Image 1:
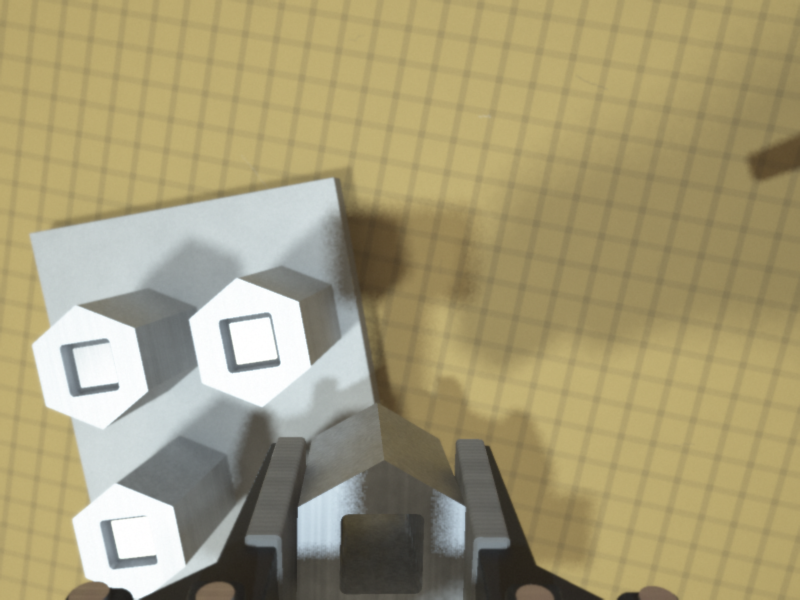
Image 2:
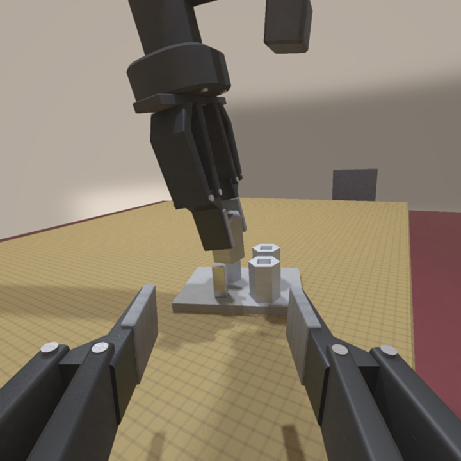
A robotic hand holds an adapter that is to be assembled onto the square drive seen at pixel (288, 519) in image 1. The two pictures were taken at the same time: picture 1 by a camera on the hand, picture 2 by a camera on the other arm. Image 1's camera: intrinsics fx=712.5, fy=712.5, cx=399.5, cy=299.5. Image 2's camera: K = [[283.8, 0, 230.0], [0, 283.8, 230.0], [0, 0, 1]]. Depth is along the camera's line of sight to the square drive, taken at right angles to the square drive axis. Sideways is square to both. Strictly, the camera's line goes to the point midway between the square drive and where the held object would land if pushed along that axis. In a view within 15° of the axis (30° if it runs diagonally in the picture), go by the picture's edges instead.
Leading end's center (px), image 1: (375, 473)
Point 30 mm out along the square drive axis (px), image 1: (248, 583)
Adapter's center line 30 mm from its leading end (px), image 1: (380, 534)
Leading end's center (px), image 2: (228, 255)
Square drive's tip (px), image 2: (219, 263)
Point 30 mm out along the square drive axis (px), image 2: (216, 234)
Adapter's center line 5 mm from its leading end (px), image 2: (227, 250)
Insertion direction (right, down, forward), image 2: [0.06, 0.96, 0.26]
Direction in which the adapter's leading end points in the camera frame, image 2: [0.09, 0.90, 0.43]
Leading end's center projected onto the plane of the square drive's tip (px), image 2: (229, 275)
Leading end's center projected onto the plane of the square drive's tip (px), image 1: (386, 444)
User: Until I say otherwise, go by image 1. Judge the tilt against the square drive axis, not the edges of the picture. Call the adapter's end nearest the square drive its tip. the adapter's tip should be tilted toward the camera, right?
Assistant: yes
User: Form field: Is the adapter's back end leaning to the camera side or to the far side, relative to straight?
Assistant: The back end leans 6° to the camera side.
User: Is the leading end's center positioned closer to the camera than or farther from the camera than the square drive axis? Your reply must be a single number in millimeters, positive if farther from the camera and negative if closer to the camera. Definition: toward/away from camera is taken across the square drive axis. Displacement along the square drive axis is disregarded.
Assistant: -28
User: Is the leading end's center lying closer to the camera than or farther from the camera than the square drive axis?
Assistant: Closer
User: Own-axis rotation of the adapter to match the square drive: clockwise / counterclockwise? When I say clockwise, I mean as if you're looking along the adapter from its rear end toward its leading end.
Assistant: Counterclockwise
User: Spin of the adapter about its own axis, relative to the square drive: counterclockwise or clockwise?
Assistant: Clockwise
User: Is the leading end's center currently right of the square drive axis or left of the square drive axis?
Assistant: Right
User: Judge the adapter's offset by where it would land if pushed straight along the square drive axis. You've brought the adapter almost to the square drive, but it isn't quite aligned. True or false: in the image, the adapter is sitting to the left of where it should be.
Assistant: False
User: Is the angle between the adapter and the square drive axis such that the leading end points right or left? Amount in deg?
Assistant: Left, 8°
